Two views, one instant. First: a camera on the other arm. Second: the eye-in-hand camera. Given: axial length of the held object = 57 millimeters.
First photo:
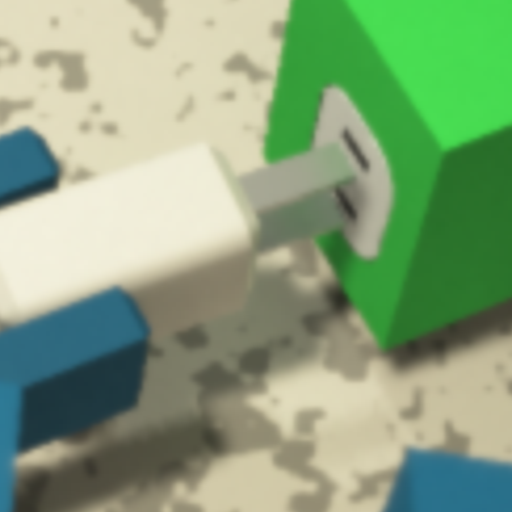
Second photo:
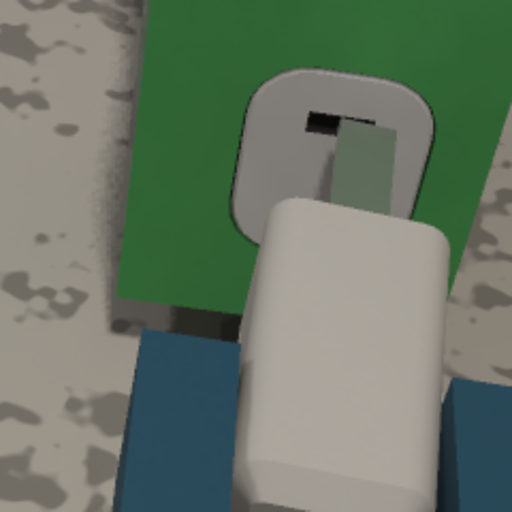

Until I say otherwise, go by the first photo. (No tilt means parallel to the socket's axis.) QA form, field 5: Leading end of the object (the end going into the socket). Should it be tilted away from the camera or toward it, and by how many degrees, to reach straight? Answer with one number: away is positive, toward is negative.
4°
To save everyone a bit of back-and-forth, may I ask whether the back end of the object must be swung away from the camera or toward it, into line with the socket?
Toward
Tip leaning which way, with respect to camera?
Toward the camera.
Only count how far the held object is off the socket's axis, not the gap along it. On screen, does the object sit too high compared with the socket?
No
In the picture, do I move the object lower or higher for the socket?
Move it higher in the picture.
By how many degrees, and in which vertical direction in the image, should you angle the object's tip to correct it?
2° up
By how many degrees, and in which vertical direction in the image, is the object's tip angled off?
2° down
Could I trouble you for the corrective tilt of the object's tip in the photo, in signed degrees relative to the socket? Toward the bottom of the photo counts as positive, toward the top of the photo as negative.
-2°
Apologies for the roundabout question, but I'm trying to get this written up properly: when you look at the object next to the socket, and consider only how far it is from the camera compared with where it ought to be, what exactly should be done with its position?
Move it farther from the camera
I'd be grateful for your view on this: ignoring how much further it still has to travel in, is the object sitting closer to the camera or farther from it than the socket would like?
closer
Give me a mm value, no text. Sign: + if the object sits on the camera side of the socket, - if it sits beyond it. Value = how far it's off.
3.5
